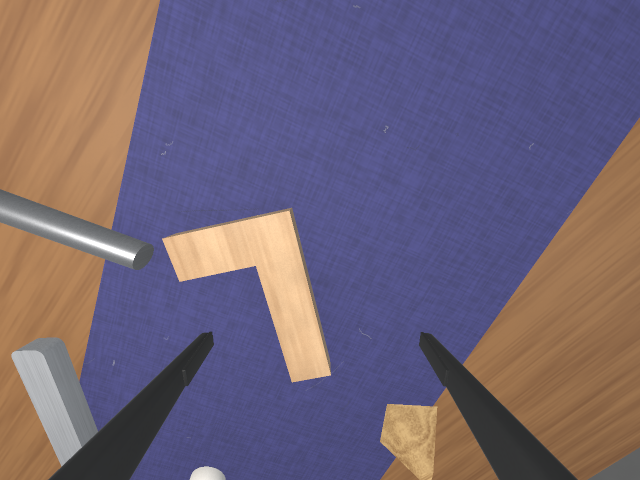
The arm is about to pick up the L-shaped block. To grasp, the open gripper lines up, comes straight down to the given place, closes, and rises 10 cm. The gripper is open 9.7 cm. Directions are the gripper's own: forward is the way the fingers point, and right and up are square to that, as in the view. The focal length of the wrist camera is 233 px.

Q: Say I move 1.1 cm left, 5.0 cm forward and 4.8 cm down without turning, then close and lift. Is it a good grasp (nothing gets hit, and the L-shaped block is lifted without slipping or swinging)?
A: Yes

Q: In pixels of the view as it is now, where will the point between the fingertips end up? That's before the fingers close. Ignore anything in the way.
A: [302, 349]

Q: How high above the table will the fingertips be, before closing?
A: 0.7 cm

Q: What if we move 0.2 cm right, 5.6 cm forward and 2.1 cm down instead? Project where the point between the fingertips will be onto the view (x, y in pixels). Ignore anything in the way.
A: [319, 311]
